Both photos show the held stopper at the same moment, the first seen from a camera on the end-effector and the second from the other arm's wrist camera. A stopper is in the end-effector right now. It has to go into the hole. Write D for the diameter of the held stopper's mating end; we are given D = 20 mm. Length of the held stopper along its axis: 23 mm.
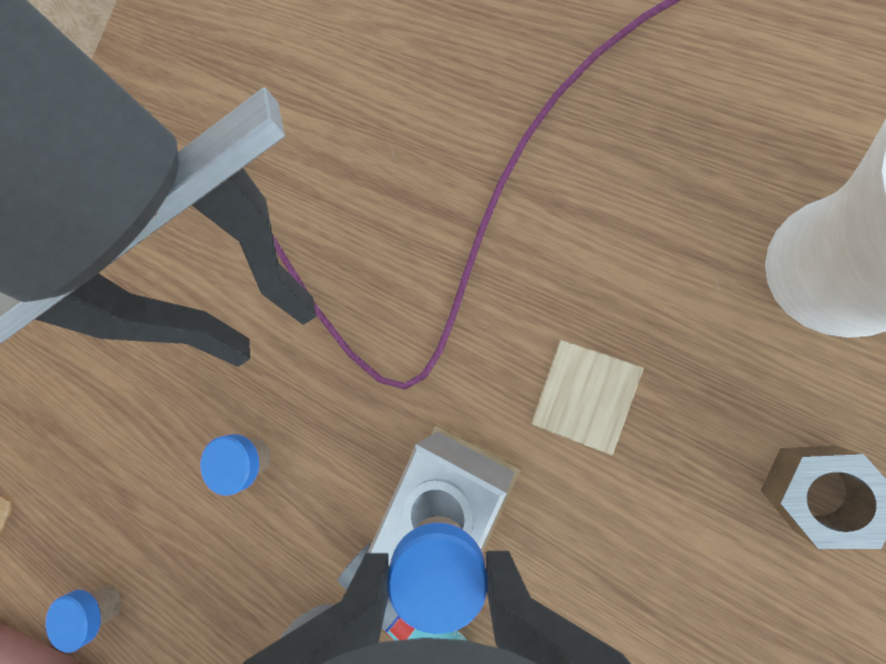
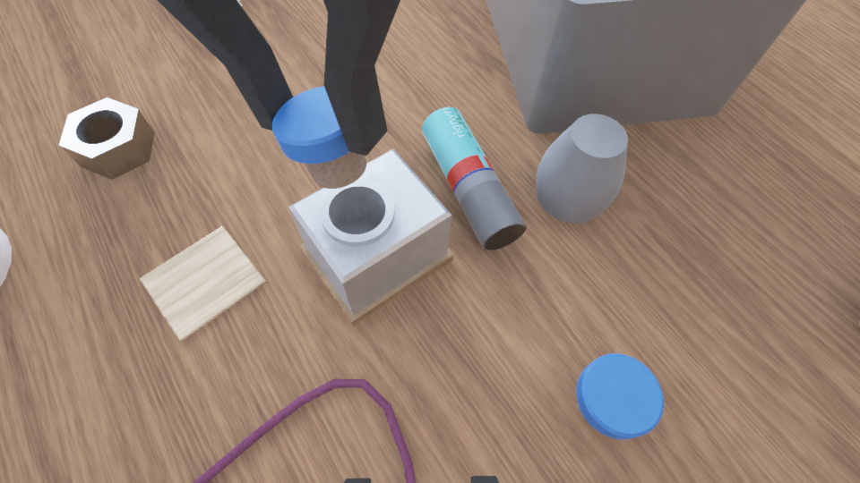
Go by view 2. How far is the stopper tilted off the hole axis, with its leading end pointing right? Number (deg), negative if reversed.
7

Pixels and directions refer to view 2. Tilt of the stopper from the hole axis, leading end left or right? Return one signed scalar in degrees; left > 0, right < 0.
-7

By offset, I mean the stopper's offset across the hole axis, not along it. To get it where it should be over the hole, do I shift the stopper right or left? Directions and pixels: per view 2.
right

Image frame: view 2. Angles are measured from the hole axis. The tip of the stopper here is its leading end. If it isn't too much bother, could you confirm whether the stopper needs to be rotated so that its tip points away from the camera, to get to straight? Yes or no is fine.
Yes

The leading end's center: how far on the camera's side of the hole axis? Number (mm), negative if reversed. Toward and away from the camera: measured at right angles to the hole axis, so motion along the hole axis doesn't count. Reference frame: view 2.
-5

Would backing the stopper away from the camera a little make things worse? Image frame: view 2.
Yes
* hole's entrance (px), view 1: (437, 517)
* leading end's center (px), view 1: (438, 544)
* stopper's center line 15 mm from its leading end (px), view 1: (437, 569)
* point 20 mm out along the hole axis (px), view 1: (421, 538)
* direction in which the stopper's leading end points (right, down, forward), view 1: [0.00, -0.01, 1.00]
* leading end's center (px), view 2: (339, 168)
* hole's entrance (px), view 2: (357, 209)
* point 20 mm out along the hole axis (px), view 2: (350, 177)
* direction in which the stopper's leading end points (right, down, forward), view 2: [0.16, 0.62, 0.76]
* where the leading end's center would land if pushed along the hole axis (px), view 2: (346, 200)
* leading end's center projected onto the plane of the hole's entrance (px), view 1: (451, 523)

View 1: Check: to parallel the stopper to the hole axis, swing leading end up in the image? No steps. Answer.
no
